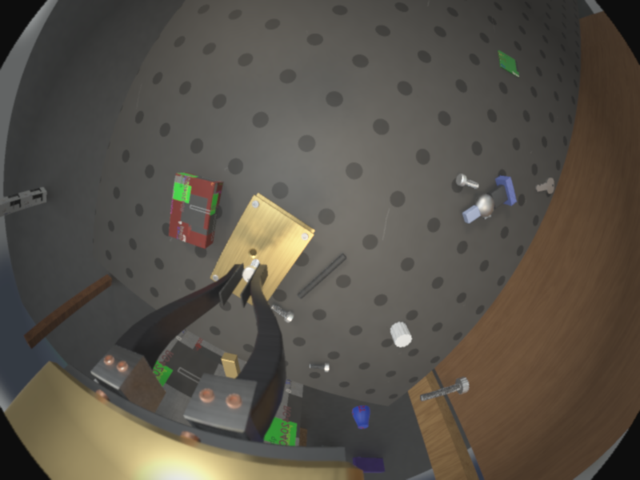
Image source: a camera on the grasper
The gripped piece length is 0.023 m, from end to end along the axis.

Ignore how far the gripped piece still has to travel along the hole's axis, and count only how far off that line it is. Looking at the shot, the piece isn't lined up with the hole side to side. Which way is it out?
Right
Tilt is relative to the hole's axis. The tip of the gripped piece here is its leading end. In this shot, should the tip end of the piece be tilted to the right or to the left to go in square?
It should be tilted to the right.
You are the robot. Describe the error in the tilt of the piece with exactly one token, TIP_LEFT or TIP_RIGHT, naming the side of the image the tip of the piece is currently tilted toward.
TIP_LEFT
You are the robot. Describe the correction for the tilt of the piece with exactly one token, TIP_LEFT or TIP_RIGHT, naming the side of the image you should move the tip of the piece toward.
TIP_RIGHT
